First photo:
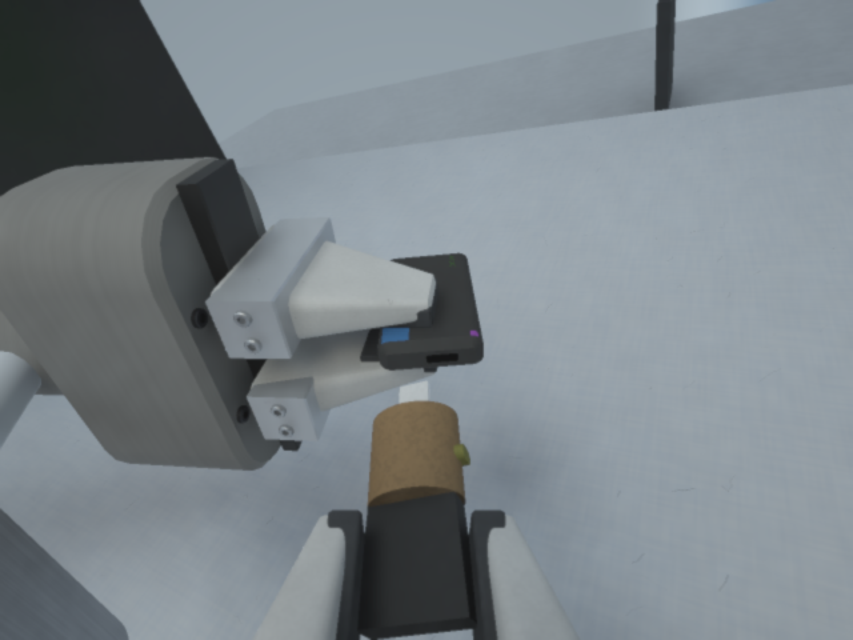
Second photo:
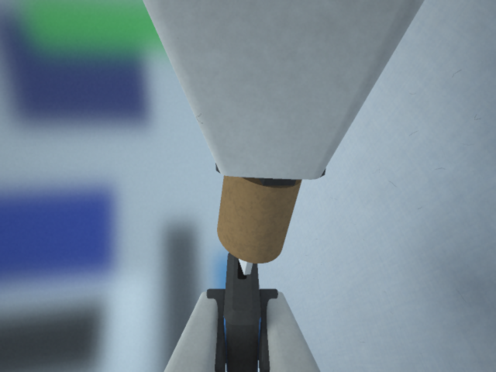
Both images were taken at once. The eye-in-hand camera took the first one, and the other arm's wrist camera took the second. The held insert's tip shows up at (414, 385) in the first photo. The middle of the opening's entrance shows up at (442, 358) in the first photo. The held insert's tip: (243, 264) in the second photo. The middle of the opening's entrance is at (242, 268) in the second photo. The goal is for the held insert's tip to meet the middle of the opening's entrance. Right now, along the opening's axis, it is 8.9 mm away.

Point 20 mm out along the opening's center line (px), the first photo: (446, 417)
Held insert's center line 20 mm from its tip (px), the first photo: (415, 462)
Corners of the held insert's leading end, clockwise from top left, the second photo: (237, 254), (243, 254), (250, 274), (244, 275)
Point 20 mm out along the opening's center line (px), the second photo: (242, 213)
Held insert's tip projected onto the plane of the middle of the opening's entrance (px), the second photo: (243, 287)
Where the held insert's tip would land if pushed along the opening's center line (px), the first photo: (414, 361)
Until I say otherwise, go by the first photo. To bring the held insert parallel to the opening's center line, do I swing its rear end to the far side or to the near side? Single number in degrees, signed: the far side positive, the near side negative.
-8
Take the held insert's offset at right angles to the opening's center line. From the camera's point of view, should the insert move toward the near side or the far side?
Toward the near side.
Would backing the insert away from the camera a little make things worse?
Yes
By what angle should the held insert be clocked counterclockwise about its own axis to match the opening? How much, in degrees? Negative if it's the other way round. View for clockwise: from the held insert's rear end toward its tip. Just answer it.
-15
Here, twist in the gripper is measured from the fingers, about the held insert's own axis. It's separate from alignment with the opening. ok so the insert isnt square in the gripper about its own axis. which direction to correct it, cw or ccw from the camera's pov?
cw
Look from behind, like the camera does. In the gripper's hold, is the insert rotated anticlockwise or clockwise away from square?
It's rotated anticlockwise by 21 degrees.
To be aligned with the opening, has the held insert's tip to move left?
No
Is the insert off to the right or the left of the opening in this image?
The left
